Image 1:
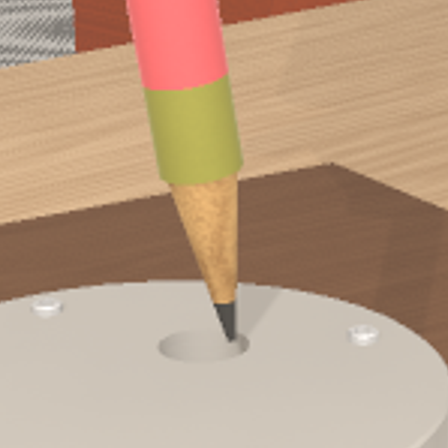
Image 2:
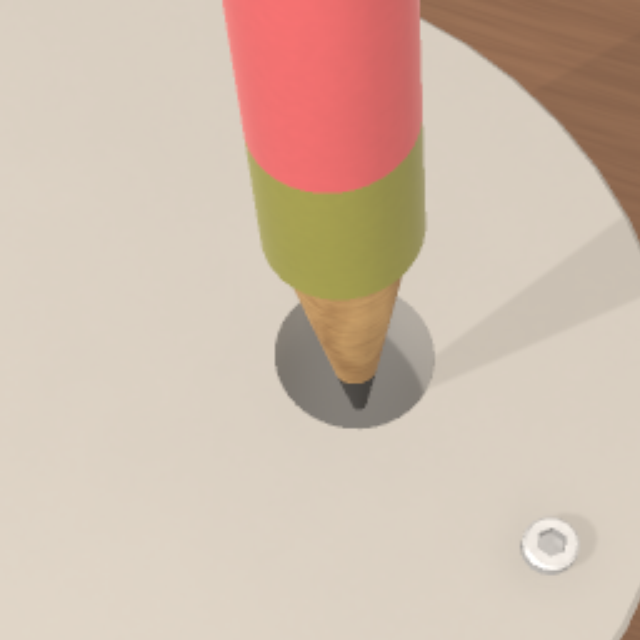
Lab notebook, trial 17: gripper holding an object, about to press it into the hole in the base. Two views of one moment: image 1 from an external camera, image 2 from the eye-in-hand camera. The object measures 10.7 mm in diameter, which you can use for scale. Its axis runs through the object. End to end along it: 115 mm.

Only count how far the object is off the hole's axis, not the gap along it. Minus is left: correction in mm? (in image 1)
-3.7 mm

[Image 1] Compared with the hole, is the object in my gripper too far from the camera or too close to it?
It's too close to the camera.

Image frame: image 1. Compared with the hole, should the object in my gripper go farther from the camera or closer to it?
It should go farther from the camera.

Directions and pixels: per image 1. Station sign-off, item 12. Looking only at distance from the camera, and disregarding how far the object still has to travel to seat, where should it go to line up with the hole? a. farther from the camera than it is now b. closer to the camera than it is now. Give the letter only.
a

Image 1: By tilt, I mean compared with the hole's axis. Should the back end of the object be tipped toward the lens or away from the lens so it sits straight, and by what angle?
Away from the lens, 4°

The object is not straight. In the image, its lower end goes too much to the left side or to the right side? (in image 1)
right

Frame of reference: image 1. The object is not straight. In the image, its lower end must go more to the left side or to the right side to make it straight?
left
